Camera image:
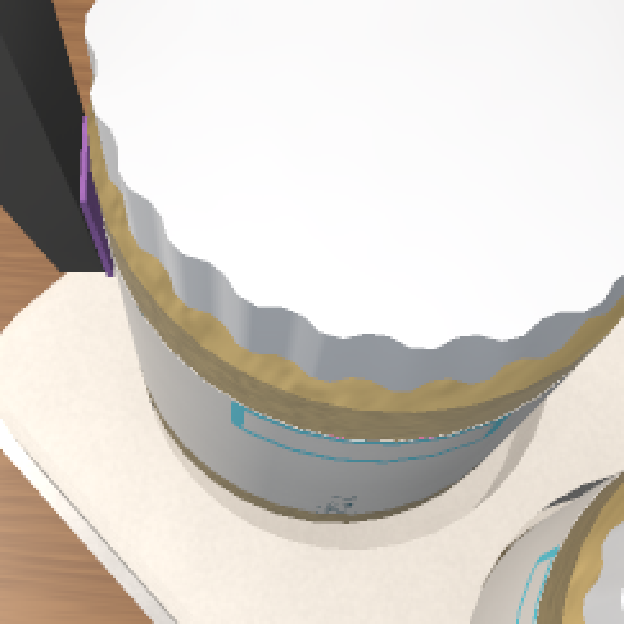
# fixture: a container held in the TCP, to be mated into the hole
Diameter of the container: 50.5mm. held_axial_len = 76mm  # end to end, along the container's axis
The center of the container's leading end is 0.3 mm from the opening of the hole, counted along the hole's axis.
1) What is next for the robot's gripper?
Shift the container 2.3 mm to the right and 1.0 mm nearer to the camera. Then slide it straight in.
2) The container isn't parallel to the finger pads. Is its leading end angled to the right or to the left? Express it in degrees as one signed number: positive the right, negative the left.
-4
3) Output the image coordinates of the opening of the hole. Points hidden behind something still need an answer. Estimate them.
x=348, y=342
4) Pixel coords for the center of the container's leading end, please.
x=333, y=330
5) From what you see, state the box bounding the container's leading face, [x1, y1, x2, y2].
[153, 165, 509, 508]
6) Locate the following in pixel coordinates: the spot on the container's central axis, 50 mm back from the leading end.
x=375, y=176
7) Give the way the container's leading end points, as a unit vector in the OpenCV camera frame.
[-0.06, 0.30, 0.95]
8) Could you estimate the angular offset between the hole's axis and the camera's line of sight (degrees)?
17 degrees
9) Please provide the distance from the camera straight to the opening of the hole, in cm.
16.8 cm
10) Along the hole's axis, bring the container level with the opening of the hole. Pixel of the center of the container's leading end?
x=333, y=330
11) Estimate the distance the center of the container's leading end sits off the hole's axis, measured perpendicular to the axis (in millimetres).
2.5 mm
